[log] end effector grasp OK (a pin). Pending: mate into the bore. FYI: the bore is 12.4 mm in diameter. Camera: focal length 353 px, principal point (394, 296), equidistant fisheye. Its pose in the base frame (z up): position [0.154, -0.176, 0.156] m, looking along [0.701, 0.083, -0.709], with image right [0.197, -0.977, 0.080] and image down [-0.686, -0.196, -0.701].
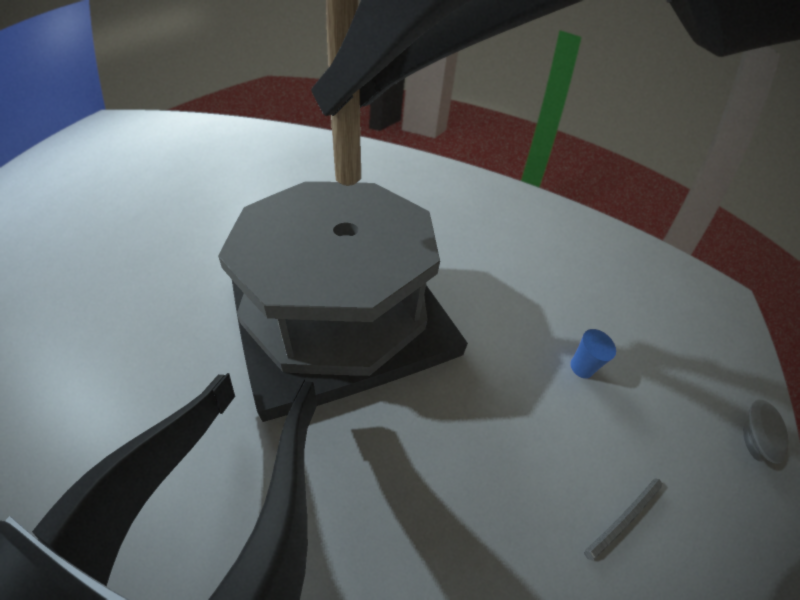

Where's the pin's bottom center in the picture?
(348, 181)
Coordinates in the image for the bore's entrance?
(345, 229)
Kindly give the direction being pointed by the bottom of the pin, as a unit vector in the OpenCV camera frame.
[-0.02, 0.69, 0.72]
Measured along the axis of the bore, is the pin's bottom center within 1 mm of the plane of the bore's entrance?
No
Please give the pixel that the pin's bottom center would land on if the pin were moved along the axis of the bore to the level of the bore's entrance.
(348, 231)
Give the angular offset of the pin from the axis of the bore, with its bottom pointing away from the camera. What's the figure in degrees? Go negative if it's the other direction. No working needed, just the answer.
1
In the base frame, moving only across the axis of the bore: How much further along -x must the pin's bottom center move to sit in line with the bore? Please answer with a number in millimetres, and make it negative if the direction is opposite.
-1.2
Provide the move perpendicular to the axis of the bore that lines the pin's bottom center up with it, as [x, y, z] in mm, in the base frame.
[1.2, 1.7, 0.0]
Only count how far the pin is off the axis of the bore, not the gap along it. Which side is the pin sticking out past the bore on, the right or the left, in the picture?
right
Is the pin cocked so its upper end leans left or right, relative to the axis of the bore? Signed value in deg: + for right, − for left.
-3
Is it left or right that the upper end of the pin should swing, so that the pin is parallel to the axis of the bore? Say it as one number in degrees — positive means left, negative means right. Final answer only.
-3
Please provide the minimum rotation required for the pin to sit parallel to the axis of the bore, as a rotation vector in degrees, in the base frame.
[3, 2, 0]
